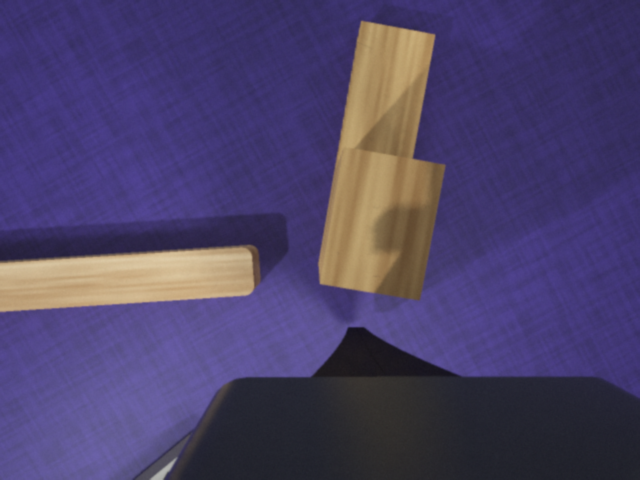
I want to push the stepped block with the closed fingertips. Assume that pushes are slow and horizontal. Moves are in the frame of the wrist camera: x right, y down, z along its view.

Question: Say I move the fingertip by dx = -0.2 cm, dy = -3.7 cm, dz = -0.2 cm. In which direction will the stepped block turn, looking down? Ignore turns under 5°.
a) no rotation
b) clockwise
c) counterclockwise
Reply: a
